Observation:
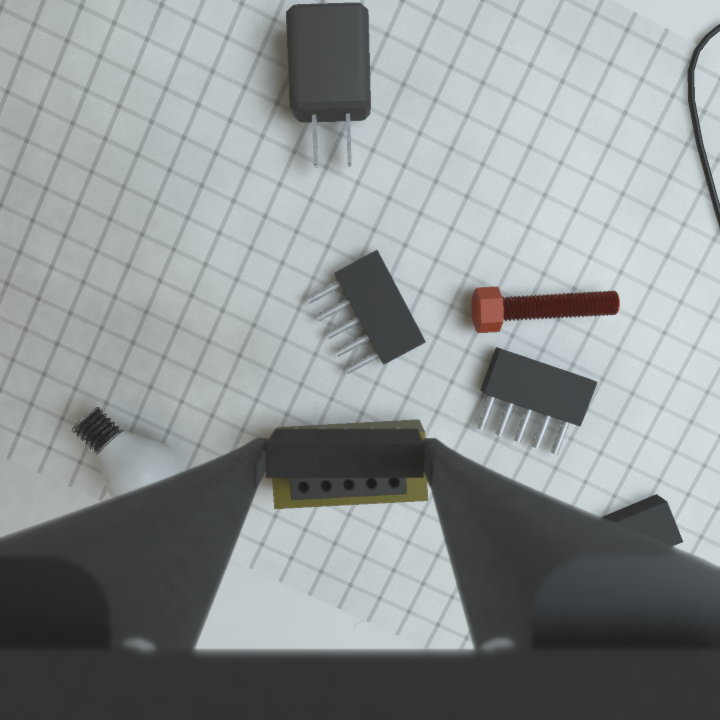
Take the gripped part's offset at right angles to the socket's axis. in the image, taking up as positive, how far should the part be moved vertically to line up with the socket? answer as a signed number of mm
-24 mm
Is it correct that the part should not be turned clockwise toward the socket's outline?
Yes
